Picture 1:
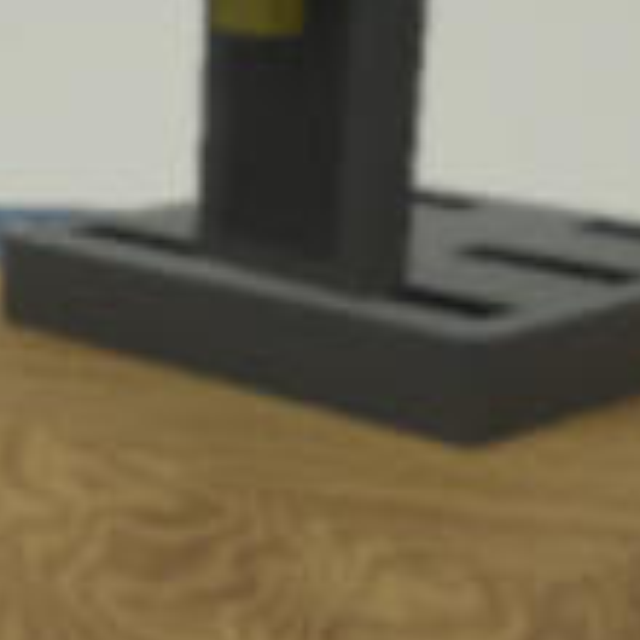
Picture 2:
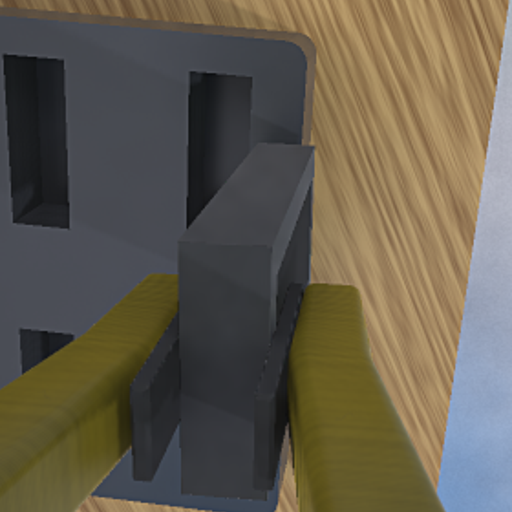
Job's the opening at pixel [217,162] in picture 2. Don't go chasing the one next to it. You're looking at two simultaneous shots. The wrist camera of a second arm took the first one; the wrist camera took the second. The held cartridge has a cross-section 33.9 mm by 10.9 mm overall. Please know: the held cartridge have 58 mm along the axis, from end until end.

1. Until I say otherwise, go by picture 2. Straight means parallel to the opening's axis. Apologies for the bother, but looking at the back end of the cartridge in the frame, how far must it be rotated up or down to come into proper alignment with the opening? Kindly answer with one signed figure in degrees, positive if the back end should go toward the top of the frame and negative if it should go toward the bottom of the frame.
-2°

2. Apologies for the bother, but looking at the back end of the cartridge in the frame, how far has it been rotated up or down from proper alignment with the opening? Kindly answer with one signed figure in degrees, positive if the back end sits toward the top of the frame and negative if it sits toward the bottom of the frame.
+2°

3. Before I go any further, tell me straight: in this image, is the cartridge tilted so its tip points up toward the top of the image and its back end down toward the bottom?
No

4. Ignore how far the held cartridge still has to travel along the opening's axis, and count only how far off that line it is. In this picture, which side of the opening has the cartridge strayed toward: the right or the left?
It has strayed toward the right.

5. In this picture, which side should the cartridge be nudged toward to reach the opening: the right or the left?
It should be nudged toward the left.

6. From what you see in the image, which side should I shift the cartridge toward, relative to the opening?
The left

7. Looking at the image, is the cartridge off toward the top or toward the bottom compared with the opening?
It's off toward the bottom of the image.

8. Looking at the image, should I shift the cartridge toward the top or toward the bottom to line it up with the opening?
Shift it toward the top of the image.

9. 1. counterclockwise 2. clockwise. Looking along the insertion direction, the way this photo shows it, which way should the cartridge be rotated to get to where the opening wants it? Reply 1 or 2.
2
